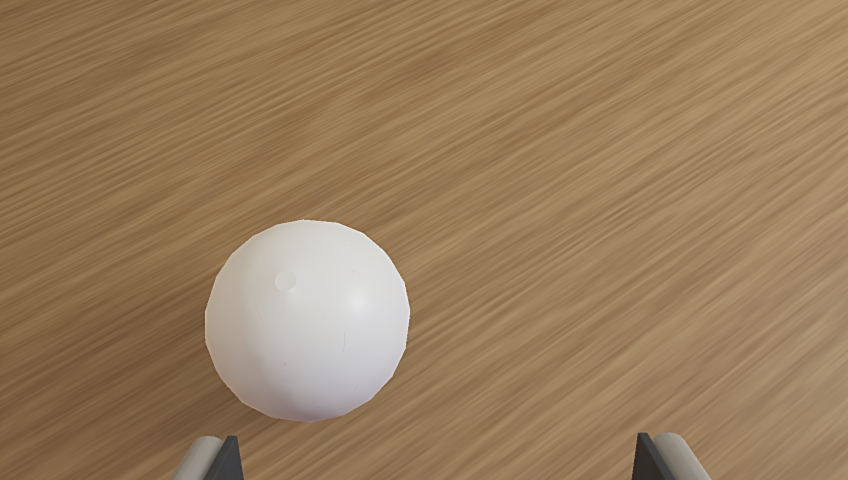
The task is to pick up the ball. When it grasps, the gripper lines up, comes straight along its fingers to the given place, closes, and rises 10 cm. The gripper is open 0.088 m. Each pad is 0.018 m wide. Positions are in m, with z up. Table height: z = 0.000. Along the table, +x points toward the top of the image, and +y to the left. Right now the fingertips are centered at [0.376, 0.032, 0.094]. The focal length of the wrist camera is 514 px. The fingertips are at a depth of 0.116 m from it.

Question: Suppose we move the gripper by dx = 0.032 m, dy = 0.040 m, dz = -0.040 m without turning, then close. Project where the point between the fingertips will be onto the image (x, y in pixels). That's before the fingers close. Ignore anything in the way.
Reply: [311, 364]

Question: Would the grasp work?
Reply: No.
